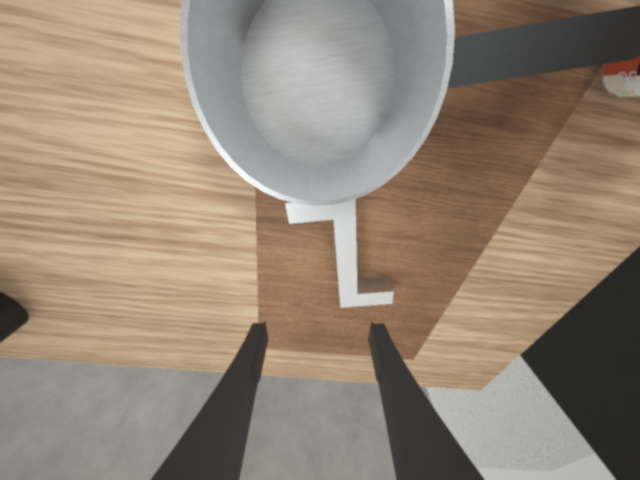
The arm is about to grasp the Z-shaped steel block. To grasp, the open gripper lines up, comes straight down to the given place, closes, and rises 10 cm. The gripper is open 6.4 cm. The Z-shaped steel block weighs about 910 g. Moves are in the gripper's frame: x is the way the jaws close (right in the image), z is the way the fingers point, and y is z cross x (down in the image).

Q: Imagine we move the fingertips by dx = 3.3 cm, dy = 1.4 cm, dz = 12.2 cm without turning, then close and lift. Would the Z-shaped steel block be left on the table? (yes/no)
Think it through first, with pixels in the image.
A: Open fingertips: [319, 242] and [377, 242]
Their height above the table: 0.5 cm
Way in: clear.
The fingers overlap it by 2.0 cm from their tips.
Width at the pads: 2.1 cm
Once gripped, the pads press on it about 5° from head-on.
Weight: about 910 g
Center of mass: [345, 254], 1.1 cm horizontally from the middle of where it's gripped
The pads can hold that.
Answer: no
